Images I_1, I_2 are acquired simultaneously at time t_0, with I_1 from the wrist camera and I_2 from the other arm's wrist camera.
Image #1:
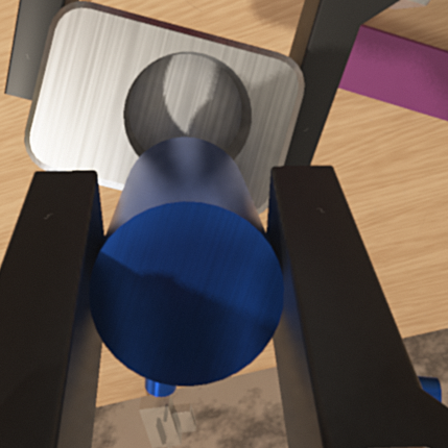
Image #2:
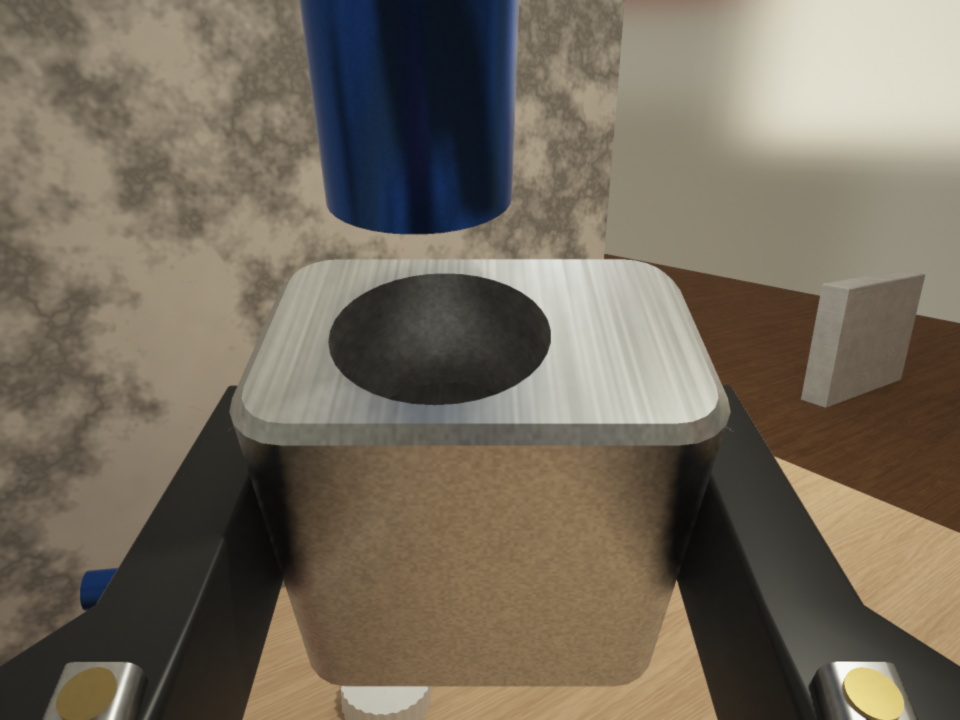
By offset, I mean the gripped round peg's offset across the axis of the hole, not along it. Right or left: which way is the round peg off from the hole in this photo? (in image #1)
It's off to the left.
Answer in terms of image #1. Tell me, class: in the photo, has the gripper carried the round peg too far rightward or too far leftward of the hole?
It has carried it too far leftward.
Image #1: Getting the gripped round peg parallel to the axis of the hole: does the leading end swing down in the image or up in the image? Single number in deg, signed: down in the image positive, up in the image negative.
3
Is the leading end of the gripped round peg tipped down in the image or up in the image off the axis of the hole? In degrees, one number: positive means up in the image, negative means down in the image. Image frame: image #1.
3
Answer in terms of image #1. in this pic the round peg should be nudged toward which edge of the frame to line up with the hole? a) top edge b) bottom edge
a
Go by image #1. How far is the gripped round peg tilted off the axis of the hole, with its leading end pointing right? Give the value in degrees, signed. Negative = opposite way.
1
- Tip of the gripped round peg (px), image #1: x=185, y=197
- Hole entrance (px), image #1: x=187, y=116
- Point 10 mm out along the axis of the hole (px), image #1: x=189, y=119
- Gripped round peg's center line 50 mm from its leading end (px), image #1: x=186, y=287
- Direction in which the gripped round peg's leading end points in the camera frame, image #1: [-0.03, -0.17, 0.99]
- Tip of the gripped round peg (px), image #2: x=419, y=196
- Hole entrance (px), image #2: x=440, y=330
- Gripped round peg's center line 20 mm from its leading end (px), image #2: x=411, y=28
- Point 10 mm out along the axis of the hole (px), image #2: x=437, y=260
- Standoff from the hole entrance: 10.9 mm
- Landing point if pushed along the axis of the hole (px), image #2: x=424, y=267
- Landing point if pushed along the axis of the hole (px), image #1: x=183, y=187
